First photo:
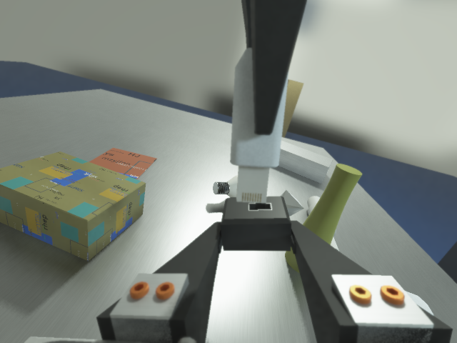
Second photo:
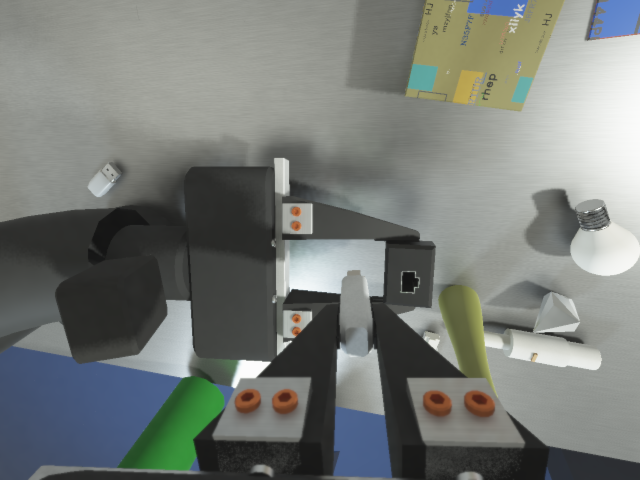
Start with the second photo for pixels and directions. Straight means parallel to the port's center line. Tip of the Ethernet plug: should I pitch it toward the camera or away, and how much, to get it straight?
Away, 6°
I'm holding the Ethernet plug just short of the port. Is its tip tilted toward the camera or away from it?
Toward the camera.
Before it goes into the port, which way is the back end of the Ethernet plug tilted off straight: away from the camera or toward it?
The back end is tilted 6° away from the camera.
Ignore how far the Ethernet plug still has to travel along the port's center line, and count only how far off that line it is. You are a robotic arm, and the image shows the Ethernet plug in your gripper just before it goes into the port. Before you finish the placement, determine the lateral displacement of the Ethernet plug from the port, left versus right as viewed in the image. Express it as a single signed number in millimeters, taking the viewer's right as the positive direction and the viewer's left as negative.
-28 mm
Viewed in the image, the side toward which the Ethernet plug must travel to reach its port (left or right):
Right
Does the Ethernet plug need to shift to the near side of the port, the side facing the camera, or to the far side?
far
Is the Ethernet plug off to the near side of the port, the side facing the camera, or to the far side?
near
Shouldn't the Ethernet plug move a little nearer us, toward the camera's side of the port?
No
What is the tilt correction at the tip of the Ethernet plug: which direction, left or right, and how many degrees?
Right, 9°
